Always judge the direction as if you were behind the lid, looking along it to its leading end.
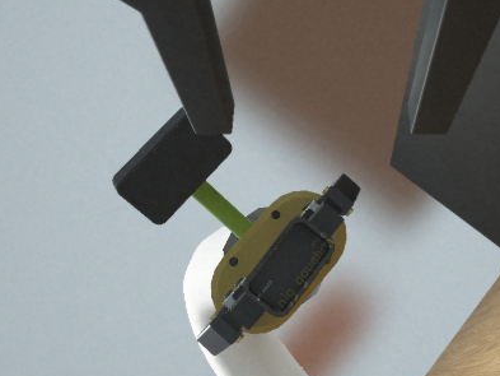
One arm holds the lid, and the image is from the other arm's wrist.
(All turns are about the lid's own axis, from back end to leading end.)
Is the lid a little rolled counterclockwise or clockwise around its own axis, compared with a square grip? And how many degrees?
Clockwise, 4°
